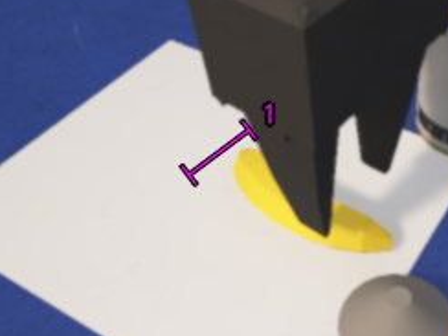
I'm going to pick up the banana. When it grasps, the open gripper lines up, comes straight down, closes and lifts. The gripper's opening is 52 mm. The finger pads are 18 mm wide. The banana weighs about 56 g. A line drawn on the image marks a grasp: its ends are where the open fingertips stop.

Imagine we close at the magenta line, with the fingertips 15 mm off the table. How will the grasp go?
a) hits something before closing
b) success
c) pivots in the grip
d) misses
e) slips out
d
